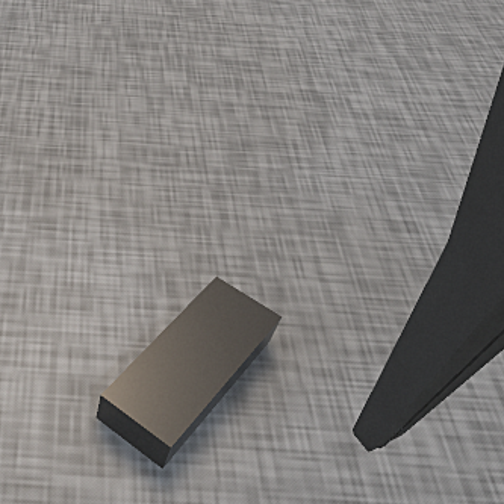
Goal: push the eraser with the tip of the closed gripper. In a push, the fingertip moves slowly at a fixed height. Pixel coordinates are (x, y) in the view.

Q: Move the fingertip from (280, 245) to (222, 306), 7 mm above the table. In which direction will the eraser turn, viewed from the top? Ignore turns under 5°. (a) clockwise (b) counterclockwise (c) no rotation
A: c
